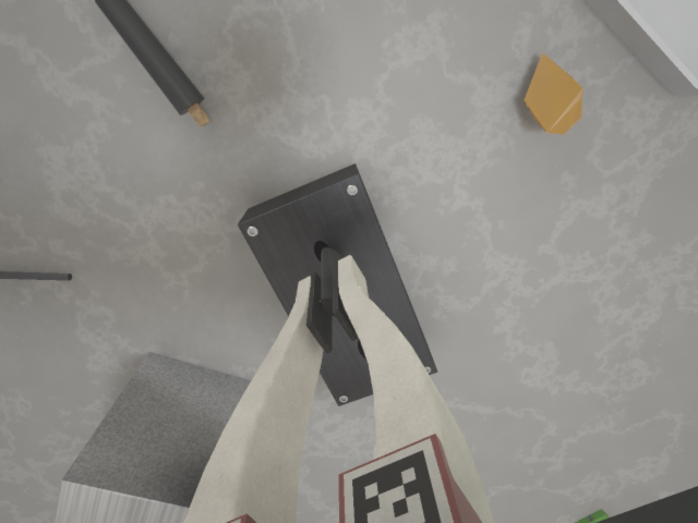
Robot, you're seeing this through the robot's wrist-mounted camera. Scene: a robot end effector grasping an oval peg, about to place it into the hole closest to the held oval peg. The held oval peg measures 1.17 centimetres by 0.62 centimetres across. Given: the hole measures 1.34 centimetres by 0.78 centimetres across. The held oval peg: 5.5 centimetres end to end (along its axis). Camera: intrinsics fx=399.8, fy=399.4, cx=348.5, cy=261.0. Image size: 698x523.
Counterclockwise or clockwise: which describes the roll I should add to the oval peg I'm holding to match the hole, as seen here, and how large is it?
Clockwise, 30°.

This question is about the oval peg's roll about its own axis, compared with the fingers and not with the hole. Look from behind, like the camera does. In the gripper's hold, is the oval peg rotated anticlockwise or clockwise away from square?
It's rotated anticlockwise by 23 degrees.

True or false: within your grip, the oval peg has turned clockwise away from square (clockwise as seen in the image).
False

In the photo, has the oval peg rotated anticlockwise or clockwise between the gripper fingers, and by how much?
It has rotated 23° anticlockwise between the fingers.

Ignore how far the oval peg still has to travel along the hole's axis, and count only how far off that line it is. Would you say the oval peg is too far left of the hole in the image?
No

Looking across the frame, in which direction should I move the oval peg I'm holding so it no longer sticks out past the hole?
To the left.

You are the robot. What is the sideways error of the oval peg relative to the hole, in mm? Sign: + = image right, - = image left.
+4.3 mm
